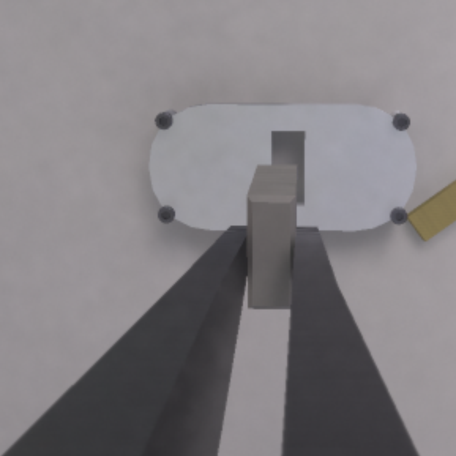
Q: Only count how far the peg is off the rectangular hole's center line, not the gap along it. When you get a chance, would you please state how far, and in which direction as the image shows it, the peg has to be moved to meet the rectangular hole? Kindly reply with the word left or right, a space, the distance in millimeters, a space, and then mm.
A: right 2 mm
